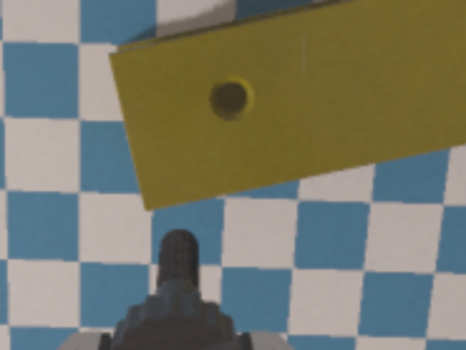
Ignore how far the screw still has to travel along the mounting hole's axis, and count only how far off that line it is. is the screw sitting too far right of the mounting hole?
no
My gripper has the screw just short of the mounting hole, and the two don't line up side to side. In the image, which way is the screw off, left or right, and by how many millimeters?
Left, 15 mm
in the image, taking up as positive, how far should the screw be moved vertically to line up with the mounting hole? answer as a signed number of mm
+21 mm
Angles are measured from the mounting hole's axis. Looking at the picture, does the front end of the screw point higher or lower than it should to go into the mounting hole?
higher
